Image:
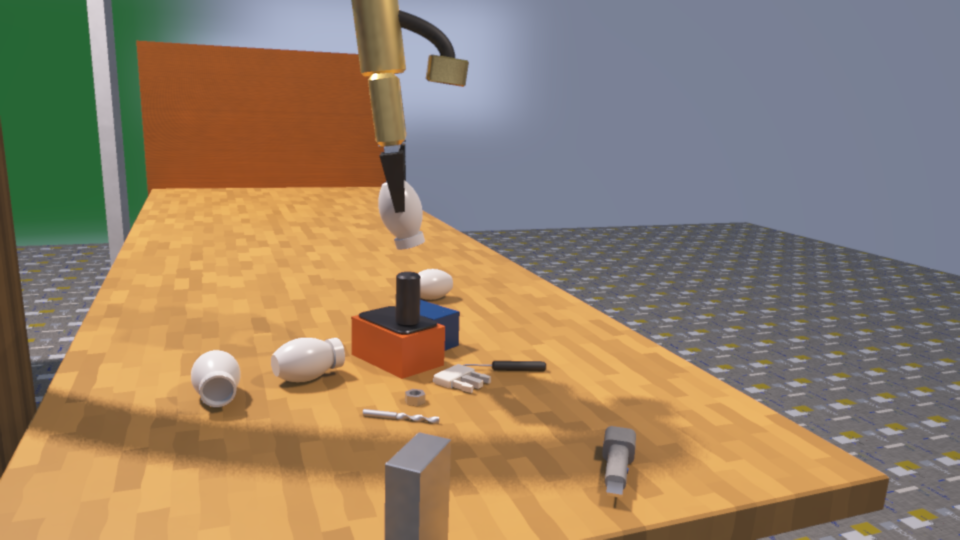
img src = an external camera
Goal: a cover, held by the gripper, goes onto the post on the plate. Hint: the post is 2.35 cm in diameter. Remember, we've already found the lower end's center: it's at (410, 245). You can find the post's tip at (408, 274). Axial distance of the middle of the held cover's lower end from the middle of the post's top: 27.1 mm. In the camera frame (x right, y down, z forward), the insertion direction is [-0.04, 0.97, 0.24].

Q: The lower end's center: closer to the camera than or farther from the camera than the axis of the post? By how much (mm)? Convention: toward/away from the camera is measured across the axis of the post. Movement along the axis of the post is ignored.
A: Can't tell exactly from this view: probably between 1.0 mm farther and 17.0 mm farther. I'd look again from closer, or from another side.

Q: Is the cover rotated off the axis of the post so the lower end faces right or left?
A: Right
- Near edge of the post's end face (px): (408, 276)
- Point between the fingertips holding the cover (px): (400, 207)
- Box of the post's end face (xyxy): [398, 271, 418, 276]
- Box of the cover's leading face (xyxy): [396, 240, 425, 249]
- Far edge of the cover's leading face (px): (410, 242)
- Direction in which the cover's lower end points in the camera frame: [0.25, 0.93, 0.26]
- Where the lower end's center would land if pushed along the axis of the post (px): (410, 272)
